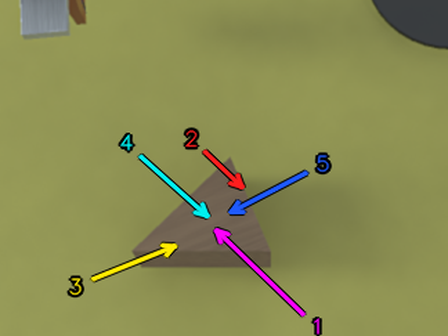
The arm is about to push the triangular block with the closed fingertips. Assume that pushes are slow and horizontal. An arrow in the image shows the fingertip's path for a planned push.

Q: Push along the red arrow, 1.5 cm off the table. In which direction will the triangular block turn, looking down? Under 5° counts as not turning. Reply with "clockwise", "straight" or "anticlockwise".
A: clockwise
